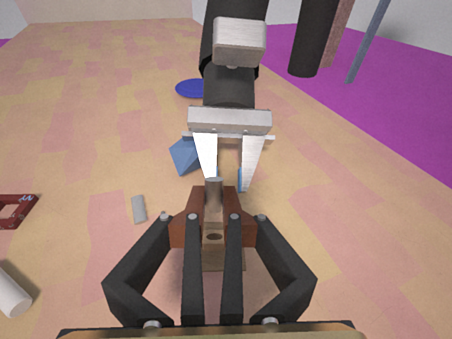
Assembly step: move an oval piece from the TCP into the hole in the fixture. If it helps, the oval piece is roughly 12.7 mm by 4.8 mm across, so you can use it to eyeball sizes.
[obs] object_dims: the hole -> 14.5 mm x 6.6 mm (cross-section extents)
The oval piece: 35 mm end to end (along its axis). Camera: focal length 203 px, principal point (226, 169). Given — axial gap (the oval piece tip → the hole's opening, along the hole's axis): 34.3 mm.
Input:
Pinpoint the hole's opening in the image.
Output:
(214, 236)
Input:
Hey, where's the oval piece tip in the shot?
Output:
(213, 210)
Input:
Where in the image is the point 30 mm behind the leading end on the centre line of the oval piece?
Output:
(214, 184)
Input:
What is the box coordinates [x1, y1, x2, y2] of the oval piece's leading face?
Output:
[205, 207, 221, 213]
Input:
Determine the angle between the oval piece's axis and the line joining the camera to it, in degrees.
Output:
35°
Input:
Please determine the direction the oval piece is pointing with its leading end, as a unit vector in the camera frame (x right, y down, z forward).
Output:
[-0.05, 0.73, 0.68]
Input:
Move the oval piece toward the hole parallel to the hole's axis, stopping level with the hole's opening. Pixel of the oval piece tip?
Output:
(214, 232)
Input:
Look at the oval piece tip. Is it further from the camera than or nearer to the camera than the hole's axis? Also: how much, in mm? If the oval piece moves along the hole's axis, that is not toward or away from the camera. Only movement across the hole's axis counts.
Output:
Further, 4.4 mm
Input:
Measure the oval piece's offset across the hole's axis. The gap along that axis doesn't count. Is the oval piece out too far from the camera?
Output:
Yes
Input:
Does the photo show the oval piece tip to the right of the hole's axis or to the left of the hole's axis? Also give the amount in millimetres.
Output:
Left, 0.1 mm
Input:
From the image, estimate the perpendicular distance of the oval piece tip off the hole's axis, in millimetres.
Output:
4.4 mm
